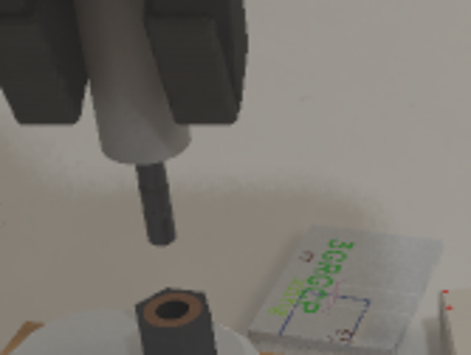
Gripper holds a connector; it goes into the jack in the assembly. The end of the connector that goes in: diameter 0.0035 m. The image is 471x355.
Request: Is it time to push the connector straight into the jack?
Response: Yes. It's lined up and straight, so guide it straight in.
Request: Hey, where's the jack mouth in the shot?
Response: [172, 310]
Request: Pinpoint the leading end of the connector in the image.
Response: [162, 241]
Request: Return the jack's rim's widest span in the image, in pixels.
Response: 34
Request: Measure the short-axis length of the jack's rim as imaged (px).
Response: 19
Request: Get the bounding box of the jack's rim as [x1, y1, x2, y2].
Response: [155, 300, 189, 320]
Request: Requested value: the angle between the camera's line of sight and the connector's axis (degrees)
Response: 57
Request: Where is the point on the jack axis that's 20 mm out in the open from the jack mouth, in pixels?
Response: [149, 175]
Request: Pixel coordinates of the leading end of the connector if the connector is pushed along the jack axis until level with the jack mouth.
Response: [173, 307]
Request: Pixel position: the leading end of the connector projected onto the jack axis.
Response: [161, 243]
